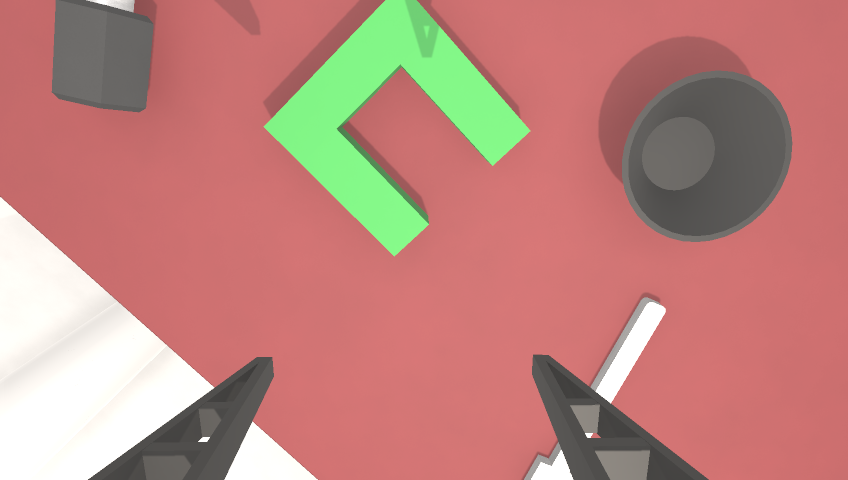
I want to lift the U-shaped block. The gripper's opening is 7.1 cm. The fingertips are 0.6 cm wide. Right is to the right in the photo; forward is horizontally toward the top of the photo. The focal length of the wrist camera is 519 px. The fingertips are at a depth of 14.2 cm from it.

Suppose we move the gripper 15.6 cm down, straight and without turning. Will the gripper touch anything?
No.
